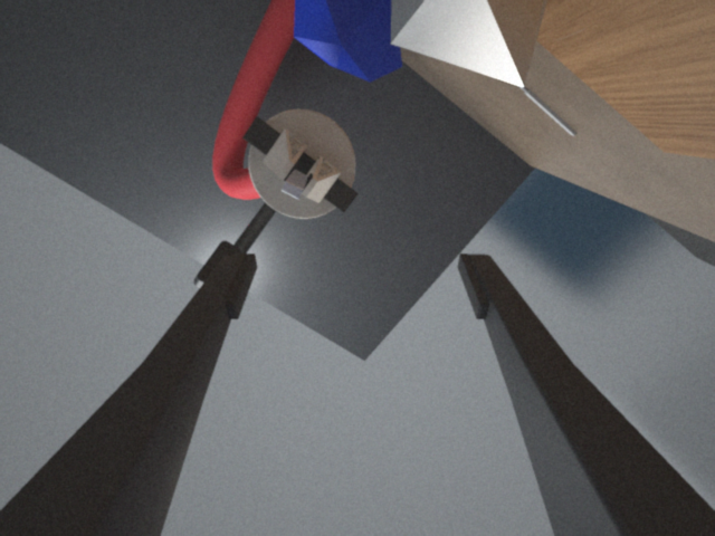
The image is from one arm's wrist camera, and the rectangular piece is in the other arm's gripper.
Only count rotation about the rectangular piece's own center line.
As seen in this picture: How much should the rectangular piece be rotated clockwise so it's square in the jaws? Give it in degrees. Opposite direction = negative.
9
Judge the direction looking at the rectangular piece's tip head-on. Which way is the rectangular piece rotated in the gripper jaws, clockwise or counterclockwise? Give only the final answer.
Counterclockwise
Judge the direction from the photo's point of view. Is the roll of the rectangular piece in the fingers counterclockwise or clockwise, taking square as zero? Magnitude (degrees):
9° counterclockwise
